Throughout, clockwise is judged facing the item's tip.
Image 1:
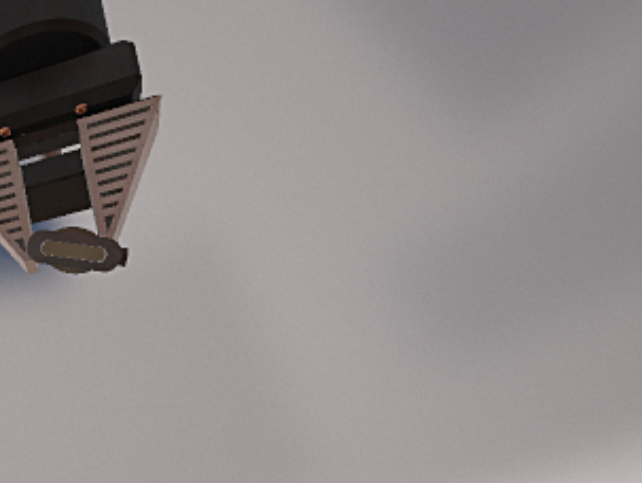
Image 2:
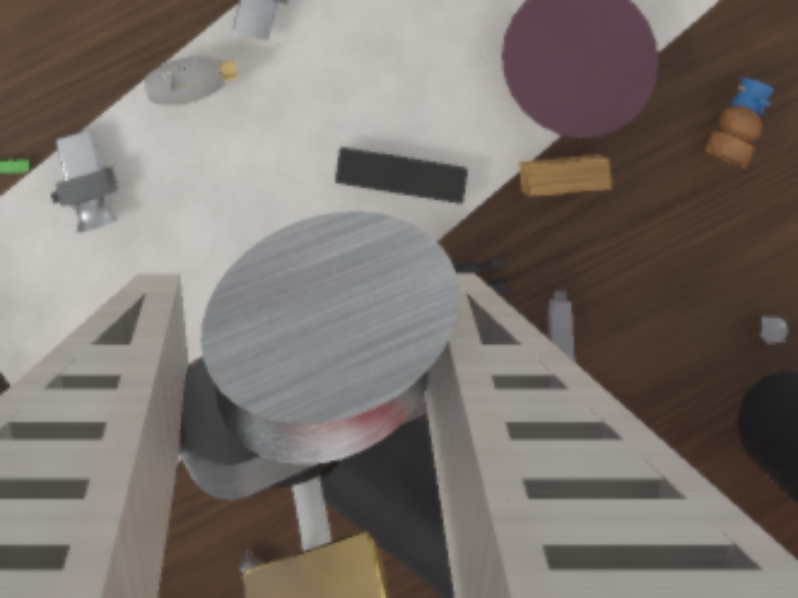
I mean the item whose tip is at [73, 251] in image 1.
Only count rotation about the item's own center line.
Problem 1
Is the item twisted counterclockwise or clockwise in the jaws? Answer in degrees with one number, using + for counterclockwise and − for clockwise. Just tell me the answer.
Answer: -21
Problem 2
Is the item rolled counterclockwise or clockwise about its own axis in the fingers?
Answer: clockwise
